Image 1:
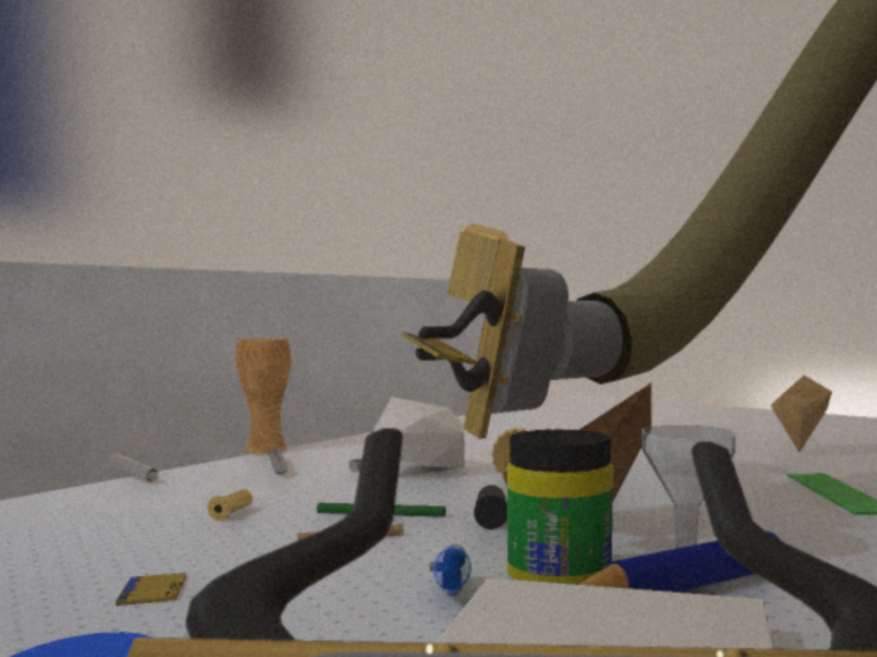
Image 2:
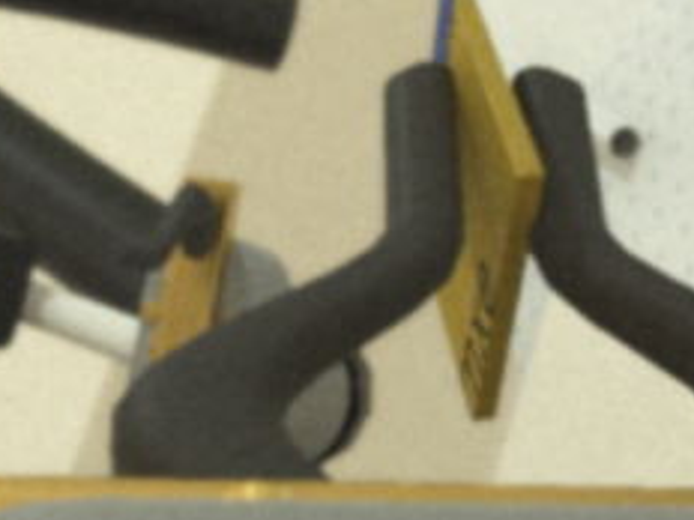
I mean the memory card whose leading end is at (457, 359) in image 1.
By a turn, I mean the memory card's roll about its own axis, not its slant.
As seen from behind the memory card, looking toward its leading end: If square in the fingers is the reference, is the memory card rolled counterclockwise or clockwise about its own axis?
counterclockwise
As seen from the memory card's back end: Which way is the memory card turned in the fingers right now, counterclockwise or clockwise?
counterclockwise
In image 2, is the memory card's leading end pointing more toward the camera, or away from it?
away
